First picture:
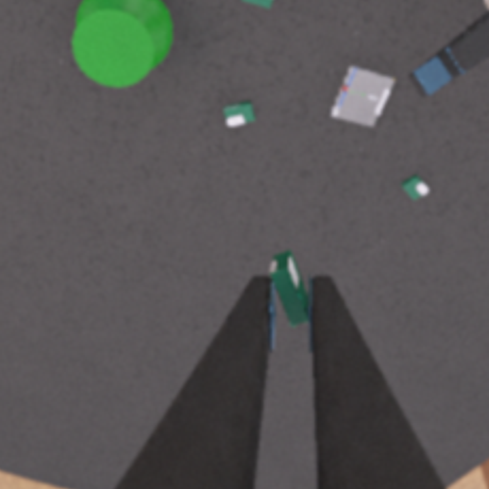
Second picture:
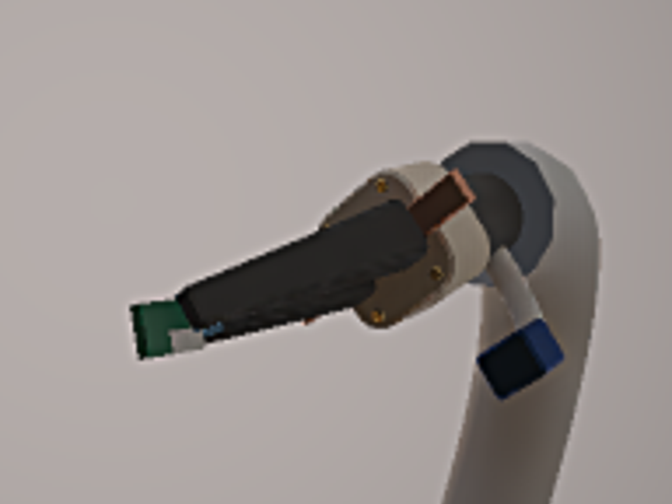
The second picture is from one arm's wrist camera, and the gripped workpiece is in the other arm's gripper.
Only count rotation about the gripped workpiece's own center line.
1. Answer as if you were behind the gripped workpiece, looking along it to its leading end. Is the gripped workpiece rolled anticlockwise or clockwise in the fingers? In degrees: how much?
20 degrees anticlockwise
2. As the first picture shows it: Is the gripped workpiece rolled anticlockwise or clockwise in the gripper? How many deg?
20 degrees anticlockwise
